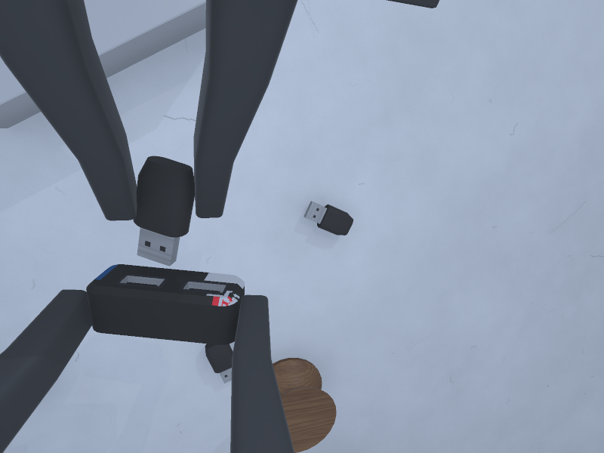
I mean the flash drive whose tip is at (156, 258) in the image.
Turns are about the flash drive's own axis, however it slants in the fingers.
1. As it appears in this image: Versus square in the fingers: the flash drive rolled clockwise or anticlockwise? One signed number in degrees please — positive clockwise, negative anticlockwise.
+27
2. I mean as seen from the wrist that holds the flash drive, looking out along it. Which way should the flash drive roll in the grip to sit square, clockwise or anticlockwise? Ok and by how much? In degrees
27° anticlockwise
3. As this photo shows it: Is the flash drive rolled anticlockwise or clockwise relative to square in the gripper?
clockwise
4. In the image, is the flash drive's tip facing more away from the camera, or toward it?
away
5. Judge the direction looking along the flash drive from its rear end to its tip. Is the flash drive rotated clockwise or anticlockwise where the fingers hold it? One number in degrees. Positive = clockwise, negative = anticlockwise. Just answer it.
+27
